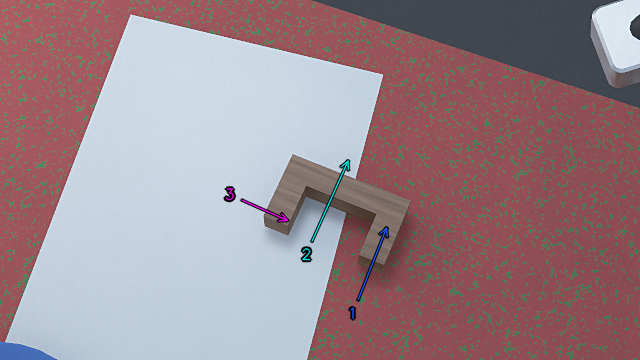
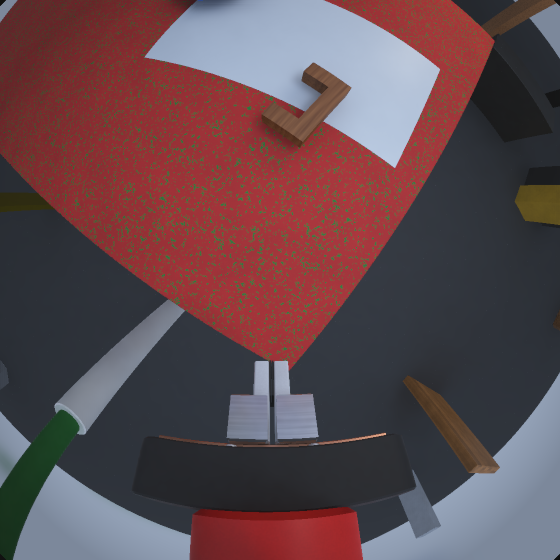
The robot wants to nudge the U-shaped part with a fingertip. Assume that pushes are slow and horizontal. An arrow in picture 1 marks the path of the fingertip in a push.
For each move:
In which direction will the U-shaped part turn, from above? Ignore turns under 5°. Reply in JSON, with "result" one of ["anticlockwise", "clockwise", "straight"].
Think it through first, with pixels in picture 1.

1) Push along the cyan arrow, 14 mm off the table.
Center of mass: (339, 206)
Path: (311, 241) to (348, 161)
Looking along the push, its line passes 8 mm left of the center of mass.
Pushing on the left turns it clockwise.
Answer: {"result": "clockwise"}
